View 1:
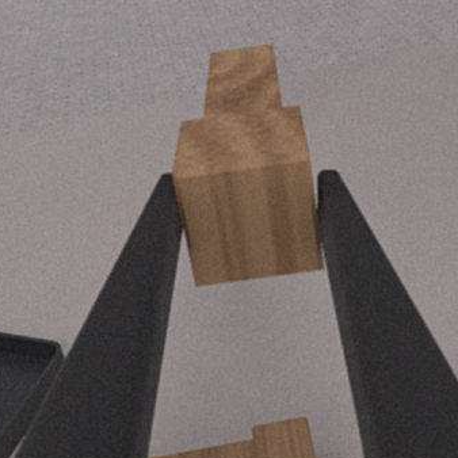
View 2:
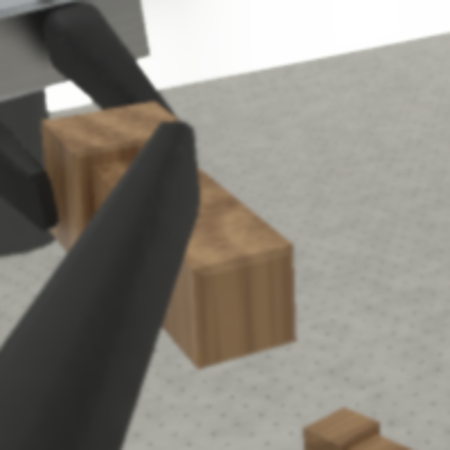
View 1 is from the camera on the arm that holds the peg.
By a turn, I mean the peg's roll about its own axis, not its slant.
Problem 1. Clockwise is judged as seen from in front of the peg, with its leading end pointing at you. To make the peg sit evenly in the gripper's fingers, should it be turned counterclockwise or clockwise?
counterclockwise
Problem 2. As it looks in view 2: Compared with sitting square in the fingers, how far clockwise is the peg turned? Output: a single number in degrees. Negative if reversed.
+7
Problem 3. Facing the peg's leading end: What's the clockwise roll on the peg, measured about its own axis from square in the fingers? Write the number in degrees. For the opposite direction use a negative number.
+7
